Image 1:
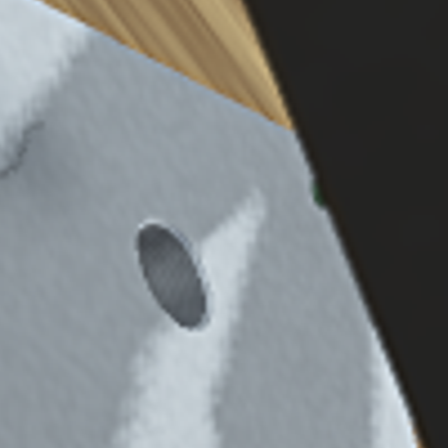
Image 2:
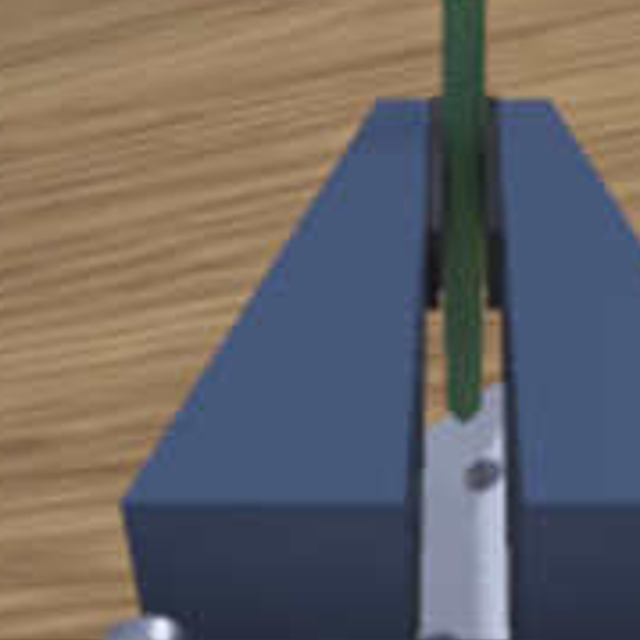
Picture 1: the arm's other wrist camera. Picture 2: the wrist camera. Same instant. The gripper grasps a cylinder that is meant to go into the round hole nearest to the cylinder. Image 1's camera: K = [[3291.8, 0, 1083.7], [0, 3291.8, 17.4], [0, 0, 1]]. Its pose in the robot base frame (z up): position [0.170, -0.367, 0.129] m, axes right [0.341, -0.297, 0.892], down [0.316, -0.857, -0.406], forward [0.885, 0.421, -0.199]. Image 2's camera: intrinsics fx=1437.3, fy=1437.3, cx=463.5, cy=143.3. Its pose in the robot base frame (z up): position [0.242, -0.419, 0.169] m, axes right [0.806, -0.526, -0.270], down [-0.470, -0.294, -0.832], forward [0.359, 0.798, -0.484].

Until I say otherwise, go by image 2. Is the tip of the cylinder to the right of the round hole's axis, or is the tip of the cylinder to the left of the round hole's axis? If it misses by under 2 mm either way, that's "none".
none
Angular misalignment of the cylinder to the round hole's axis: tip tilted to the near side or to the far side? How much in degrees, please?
far side, 7 degrees
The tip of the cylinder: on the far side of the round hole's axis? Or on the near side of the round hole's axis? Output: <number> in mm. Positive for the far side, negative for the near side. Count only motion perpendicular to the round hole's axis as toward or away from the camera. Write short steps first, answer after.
Image 2: tip at [463, 419], round hole at [480, 474]
Image 1: tip at [317, 192], round hole at [175, 274]
Let g be the gap along the axis, d the offset away from image 2's camera, and s the offset to the right in image 2
s ≈ 0.3 mm
In image 2 it looks 5.9 mm out along the axis: 0.75 g + 0.66 d = 5.9
In image 1 it looks -0.6 mm across the axis (down is positive): -0.67 d + 0.74 s = -0.6
Solving: g = 6.8 mm, d = 1.2 mm
Answer: 1.2
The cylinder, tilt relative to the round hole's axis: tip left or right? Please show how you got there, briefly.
Tip at [463, 419]
30 mm back along its center line: [463, 190]
If it were straight, that would be at [379, 189]
The difference has a component of 77.7 px right
At about 10.47 px/mm, that's 77.7 / 10.47 = 7.4 mm
Its back end leans asin(7.4 / 30) = 14° that way, so its tip points left
Answer: left
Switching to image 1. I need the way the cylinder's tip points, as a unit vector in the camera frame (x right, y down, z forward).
[-0.98, 0.16, 0.11]
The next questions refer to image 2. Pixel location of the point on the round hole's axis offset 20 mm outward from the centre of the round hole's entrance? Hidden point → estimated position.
[428, 332]
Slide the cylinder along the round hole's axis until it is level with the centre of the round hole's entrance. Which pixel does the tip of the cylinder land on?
[480, 466]
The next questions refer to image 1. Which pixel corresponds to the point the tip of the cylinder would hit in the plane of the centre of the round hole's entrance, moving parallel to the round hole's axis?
[180, 255]
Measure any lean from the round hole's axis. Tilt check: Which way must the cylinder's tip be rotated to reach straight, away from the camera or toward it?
The tip must be rotated 4° away from the camera.
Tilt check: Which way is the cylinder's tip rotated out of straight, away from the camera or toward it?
The tip is rotated 4° toward the camera.
